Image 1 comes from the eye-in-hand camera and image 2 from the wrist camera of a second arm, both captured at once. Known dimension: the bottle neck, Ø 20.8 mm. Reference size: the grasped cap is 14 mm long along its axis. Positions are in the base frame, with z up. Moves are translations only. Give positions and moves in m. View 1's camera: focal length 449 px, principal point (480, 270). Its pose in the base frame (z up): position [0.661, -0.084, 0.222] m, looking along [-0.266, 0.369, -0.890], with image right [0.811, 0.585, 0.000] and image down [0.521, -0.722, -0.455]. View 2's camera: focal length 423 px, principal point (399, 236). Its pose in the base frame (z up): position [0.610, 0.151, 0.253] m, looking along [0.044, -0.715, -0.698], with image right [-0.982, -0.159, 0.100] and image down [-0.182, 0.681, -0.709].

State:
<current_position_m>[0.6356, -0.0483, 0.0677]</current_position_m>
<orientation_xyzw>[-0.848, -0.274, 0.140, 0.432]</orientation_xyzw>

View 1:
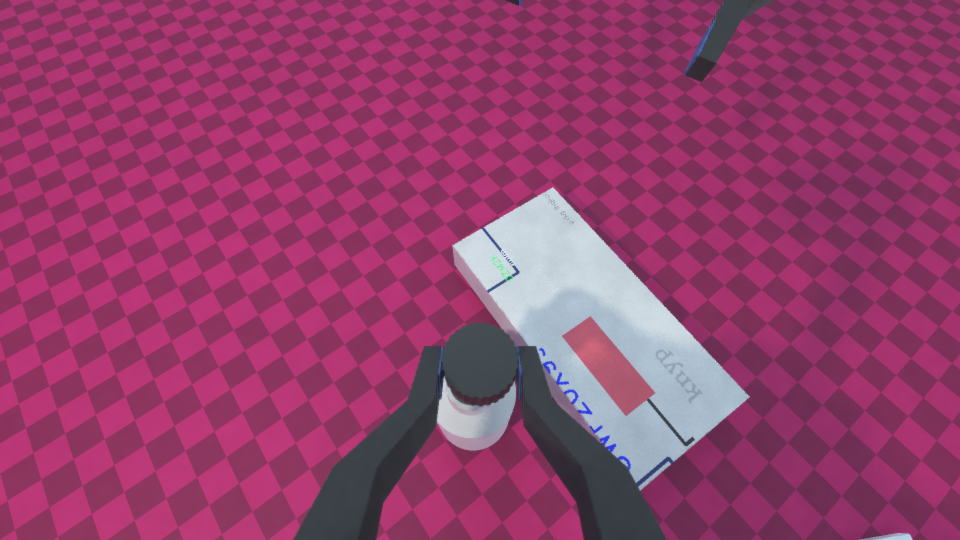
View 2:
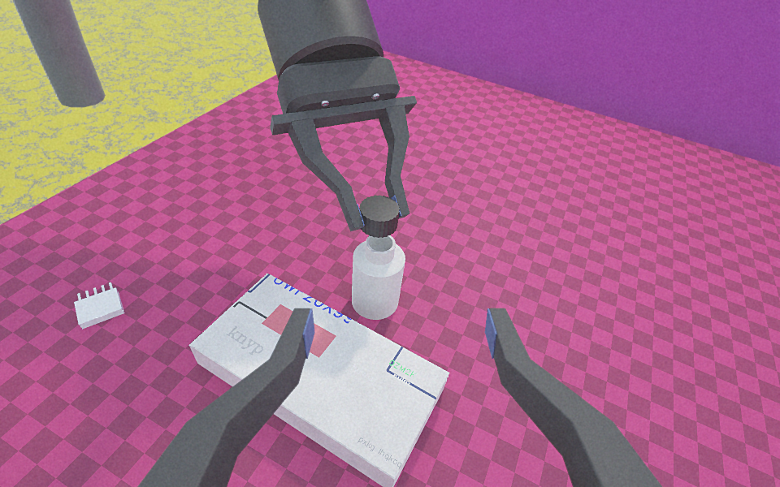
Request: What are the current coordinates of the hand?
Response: [0.6356, -0.0483, 0.0677]

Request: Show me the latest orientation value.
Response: [-0.848, -0.274, 0.140, 0.432]

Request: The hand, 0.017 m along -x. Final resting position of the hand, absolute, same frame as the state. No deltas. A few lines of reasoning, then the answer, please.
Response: Now at [0.6356, -0.0483, 0.0677]
Move by [-0.0170, 0.0000, 0.0000]
x: 0.6356 - 0.0170 = 0.6186
y: -0.0483 + 0.0000 = -0.0483
z: 0.0677 + 0.0000 = 0.0677
Final answer: [0.6186, -0.0483, 0.0677]
